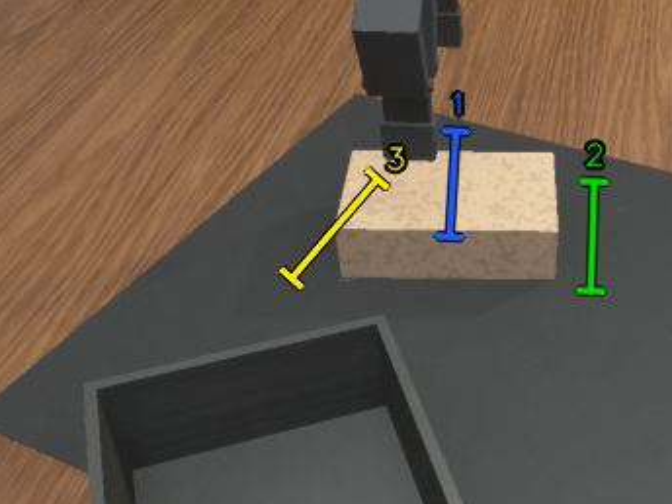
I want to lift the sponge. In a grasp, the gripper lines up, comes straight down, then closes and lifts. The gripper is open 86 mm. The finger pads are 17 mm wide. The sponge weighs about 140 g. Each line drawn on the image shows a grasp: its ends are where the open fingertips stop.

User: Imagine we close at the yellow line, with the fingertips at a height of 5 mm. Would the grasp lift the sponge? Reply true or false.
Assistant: false
